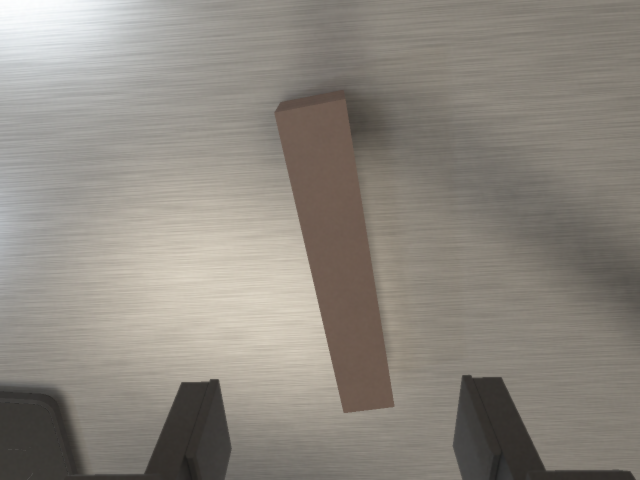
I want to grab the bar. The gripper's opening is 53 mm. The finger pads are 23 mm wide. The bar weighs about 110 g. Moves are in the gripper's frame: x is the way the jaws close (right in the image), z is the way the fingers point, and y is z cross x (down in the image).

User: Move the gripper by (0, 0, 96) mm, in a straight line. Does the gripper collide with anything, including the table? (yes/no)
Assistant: no

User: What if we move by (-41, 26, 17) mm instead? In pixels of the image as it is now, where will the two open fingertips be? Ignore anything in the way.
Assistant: (110, 433) and (289, 431)

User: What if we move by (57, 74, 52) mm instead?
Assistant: (417, 442) and (550, 441)

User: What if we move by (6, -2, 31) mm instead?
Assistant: (268, 323) and (451, 319)

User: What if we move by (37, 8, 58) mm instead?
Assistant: (366, 300) and (518, 296)
